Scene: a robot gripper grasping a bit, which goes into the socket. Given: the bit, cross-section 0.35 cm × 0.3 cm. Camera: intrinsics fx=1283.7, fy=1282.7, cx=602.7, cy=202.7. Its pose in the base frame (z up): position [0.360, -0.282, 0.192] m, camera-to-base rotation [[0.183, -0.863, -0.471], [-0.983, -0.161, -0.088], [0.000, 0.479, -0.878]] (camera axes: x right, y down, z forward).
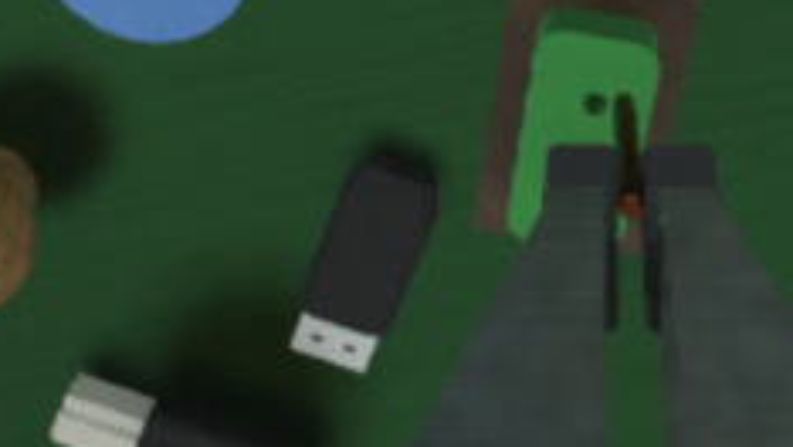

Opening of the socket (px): (595, 104)
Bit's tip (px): (623, 101)
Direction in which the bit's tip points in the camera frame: [-0.01, -0.44, 0.90]
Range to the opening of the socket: 20.2 cm
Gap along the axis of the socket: 5.4 mm
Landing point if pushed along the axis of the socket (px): (623, 87)
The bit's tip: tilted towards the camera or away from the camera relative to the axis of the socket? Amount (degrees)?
2 degrees away
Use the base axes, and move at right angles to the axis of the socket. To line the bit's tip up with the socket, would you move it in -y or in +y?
+y
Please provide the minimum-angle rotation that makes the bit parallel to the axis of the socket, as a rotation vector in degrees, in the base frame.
[0, -2, 0]
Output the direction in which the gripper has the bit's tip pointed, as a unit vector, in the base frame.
[-0.04, 0.00, -1.00]
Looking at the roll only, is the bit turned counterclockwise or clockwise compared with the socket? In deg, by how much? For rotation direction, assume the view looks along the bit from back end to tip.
Hard to tell from this view: probably between 22 degrees clockwise and 17 degrees counterclockwise. I'd look again from closer, or from another side.
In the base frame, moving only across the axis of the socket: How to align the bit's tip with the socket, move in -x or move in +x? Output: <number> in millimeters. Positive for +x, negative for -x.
-3.7
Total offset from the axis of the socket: 5.3 mm
